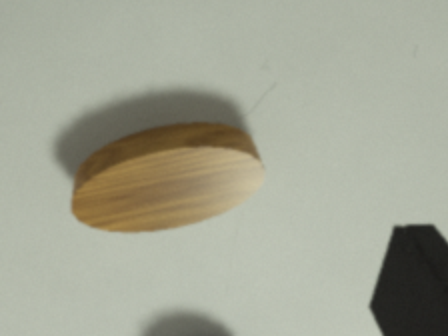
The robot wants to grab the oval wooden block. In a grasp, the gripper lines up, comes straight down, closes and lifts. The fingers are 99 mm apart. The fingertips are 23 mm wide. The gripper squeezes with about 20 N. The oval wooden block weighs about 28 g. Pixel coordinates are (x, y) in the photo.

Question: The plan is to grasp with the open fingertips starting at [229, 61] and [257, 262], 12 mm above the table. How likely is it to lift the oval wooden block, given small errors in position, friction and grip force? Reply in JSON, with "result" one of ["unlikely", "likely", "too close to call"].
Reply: {"result": "likely"}
